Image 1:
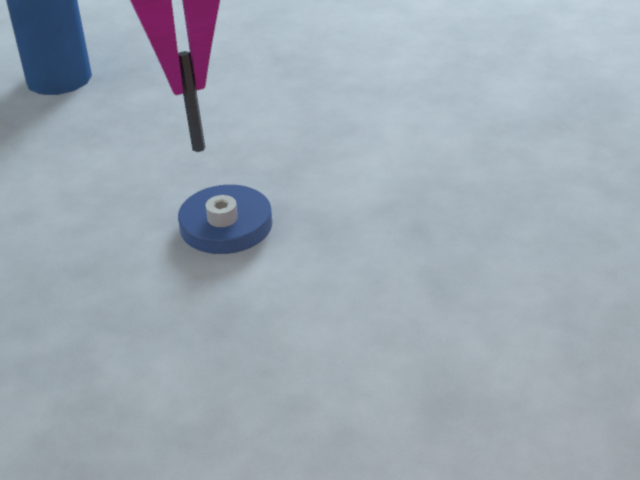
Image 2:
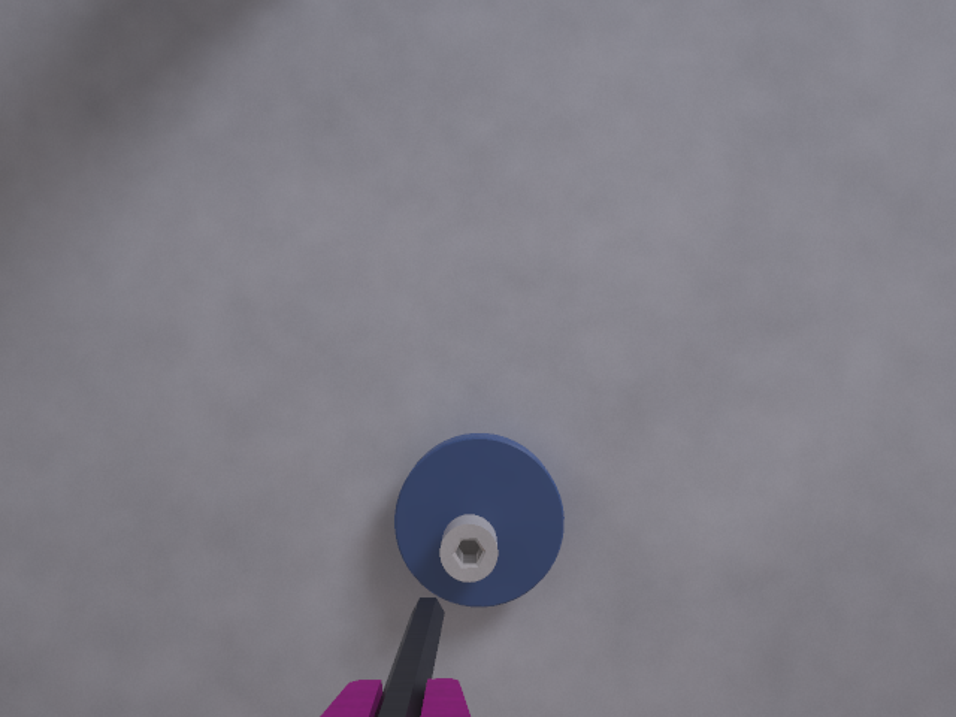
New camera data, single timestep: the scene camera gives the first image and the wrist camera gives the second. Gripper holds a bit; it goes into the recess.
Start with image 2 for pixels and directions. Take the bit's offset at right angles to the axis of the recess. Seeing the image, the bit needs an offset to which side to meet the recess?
The right

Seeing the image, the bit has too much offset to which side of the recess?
The left

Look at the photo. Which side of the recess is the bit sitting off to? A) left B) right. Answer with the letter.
A

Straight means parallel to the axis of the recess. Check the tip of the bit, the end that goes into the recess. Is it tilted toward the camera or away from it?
Away from it

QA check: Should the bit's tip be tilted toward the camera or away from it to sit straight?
The tip should be tilted 5° toward the camera.

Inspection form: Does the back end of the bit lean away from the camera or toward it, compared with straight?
The back end leans 5° toward the camera.
